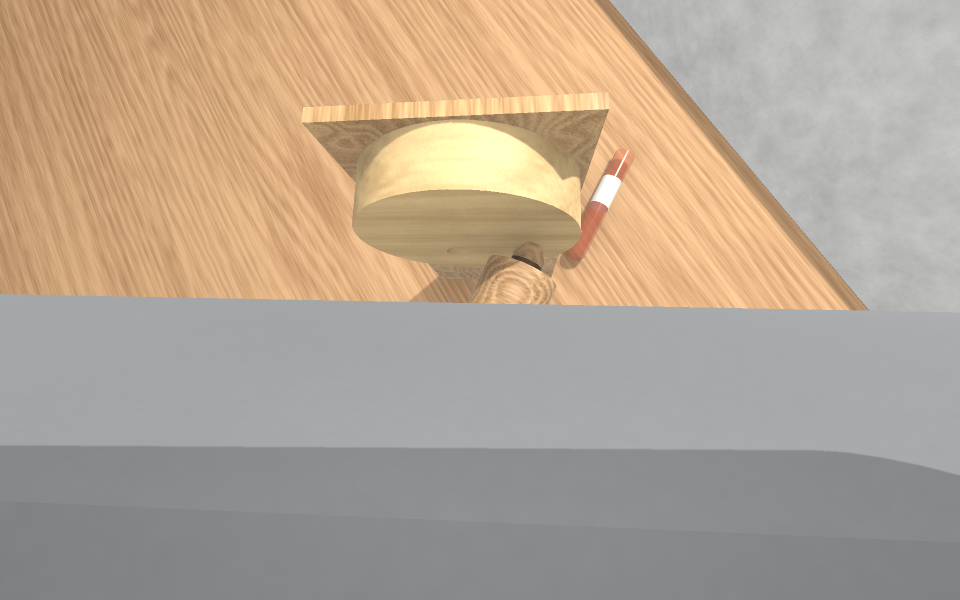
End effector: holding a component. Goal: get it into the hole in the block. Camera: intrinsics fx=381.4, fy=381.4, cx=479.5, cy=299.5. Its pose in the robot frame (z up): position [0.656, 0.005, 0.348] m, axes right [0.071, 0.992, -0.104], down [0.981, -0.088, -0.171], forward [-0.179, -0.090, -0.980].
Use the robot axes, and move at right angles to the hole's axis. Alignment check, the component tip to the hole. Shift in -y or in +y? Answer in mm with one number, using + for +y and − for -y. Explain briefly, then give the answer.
Move right ≈ -29.6 mm, along [0.10, 0.99, -0.07]
Move away from the camera ≈ 13.8 mm, along [-0.01, -0.07, -1.00]
y: -29.6 × 0.99 + 13.8 × -0.07 = -30.3 mm
Answer: -30.3
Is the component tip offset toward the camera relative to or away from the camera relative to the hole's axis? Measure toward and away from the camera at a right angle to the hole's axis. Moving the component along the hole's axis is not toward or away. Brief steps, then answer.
Leading end at [534, 246], hole at [461, 251]
Gap along the axis ≈ 1.7 mm
Pushed straight in, it lands at [534, 242]
Its miss has a component of 10.3 px toward the camera
Scale that way ≈ 0.75 px/mm
Offset = 10.3 / 0.75 = 13.7 mm
Answer: Toward
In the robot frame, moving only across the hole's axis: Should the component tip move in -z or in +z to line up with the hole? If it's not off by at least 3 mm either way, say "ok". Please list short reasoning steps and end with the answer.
Move right ≈ -29.6 mm, along [0.10, 0.99, -0.07]
Move away from the camera ≈ 13.8 mm, along [-0.01, -0.07, -1.00]
z: -29.6 × -0.07 + 13.8 × -1.0 = -11.7 mm
Answer: -z
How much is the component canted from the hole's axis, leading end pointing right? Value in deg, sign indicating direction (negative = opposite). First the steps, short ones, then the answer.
Leading end at [534, 246]
20 mm back along its center line: [513, 292]
If it were straight, that would be at [534, 296]
The difference has a component of 20.8 px left
At about 2.62 px/mm, that's 20.8 / 2.62 = 7.9 mm
Its back end leans asin(7.9 / 20) = 23° that way, so its leading end points right
Answer: 23
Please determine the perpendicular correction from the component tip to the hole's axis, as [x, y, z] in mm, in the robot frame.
[-3.0, -30.3, -11.8]
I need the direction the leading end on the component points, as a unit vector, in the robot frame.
[-0.87, 0.48, -0.03]
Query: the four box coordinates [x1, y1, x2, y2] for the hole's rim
[446, 247, 476, 255]
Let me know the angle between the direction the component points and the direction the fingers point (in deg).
72 degrees
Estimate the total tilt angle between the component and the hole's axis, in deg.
23 degrees
